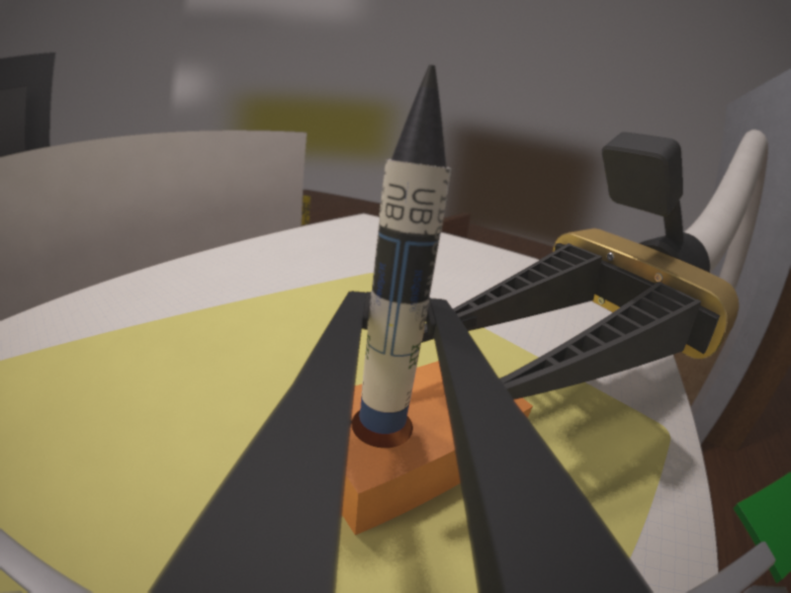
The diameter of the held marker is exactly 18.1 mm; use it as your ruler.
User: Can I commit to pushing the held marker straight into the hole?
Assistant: Yes. It's lined up and straight, so push it straight in.

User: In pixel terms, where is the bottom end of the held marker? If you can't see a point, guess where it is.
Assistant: (382, 418)

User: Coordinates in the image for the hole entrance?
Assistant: (382, 425)

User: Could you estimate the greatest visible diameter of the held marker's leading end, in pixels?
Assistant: 42

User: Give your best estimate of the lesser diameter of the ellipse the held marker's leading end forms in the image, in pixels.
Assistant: 28

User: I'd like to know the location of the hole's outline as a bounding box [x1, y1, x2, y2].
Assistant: [351, 404, 413, 448]

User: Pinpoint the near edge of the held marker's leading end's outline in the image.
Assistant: (380, 433)

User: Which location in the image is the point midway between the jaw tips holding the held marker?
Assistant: (397, 299)

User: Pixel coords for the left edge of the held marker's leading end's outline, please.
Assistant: (362, 415)

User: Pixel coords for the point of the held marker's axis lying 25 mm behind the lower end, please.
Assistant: (390, 367)

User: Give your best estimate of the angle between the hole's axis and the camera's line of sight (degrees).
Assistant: 45

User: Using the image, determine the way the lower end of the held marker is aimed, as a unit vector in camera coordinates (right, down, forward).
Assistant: [-0.12, 0.91, 0.40]

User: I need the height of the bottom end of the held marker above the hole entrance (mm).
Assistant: 3

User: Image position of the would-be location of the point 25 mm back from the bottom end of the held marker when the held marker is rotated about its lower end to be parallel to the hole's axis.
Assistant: (389, 367)

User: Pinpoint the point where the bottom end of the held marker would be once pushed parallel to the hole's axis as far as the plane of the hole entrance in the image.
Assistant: (382, 423)
